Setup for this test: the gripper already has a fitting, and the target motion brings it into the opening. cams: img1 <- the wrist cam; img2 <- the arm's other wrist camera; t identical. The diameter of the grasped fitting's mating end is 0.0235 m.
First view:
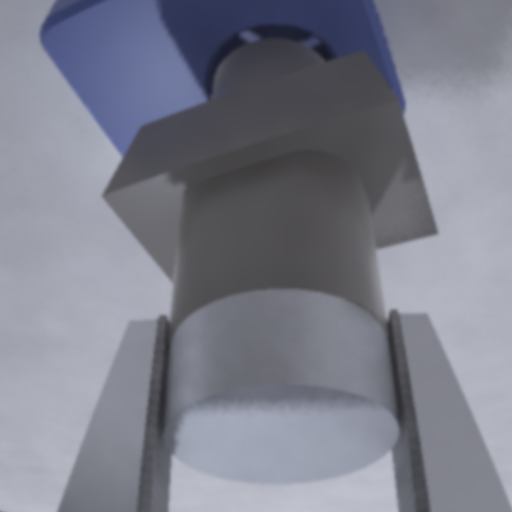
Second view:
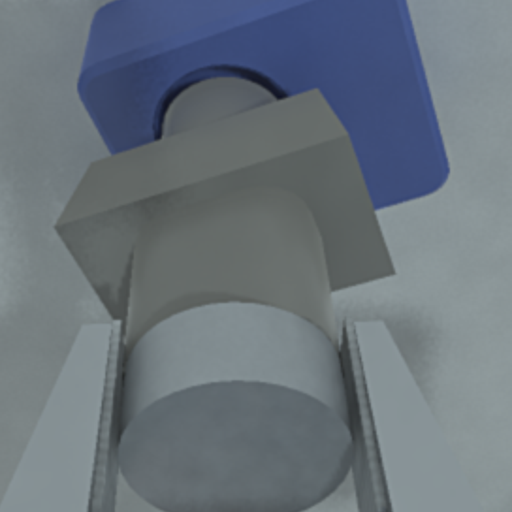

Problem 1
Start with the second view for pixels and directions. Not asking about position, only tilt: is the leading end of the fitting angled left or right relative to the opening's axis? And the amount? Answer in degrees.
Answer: 0°
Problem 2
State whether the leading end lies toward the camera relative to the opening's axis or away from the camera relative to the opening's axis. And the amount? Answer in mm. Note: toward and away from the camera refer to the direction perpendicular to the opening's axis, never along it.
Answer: toward, 0.3 mm
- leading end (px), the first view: [273, 86]
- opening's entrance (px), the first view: [273, 82]
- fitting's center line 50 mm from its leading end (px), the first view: [277, 286]
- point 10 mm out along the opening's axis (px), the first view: [274, 112]
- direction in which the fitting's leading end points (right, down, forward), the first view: [-0.02, -0.82, 0.58]
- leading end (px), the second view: [225, 129]
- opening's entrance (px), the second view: [224, 127]
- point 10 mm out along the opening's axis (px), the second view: [225, 158]
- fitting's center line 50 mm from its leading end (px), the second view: [231, 317]
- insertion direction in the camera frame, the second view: [-0.01, -0.63, 0.78]
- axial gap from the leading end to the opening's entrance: 0.9 mm
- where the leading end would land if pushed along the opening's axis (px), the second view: [225, 126]
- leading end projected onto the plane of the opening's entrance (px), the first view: [273, 84]
